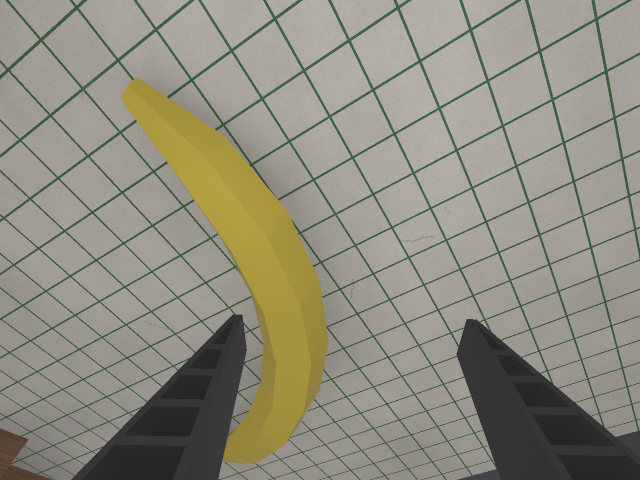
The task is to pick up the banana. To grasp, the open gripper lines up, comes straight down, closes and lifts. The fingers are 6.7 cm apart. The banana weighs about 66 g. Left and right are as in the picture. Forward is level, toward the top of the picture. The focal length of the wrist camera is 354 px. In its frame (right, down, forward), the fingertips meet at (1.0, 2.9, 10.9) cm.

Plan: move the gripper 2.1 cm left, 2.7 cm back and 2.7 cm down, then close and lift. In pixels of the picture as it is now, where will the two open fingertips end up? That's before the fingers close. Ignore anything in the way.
(214, 332) and (376, 336)

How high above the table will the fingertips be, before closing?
0.8 cm

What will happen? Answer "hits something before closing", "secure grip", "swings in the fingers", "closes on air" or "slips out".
secure grip

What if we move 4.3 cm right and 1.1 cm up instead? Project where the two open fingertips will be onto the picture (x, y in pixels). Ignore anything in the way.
(389, 362) and (628, 367)
